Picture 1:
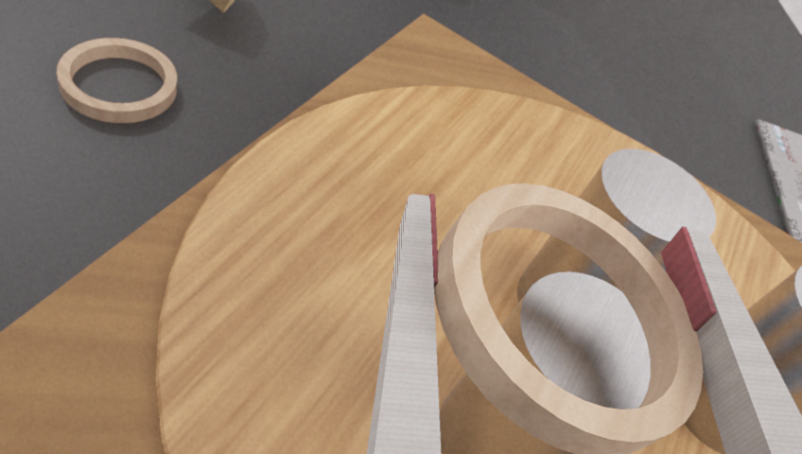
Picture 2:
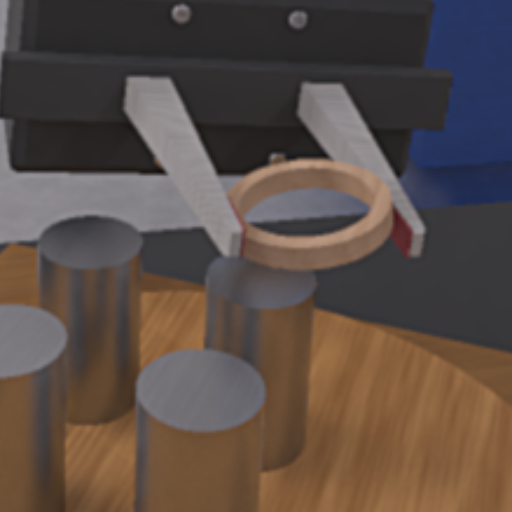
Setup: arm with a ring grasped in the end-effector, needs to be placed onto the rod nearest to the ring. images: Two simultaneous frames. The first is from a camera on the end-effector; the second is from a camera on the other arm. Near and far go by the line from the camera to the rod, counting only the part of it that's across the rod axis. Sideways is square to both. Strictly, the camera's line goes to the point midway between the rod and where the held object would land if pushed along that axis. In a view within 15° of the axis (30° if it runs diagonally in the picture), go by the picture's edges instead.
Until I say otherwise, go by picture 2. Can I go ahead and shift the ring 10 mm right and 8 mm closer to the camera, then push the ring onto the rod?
No. That move goes the wrong way. Tilt the ring's rear end 7.8 degrees right and 2.8 degrees farther from the camera, pivoting on its leading end. Shift the ring 10 mm left and 8 mm closer to the camera. Then guide it straight on.
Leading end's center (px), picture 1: [557, 318]
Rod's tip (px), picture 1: [593, 337]
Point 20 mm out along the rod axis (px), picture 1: [667, 263]
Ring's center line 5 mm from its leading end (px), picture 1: [580, 299]
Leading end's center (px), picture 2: [308, 222]
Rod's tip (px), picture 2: [261, 277]
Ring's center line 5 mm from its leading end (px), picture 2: [306, 202]
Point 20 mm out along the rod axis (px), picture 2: [265, 195]
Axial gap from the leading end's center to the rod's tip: 10 mm
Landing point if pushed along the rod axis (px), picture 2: [305, 262]
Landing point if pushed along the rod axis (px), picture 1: [527, 353]
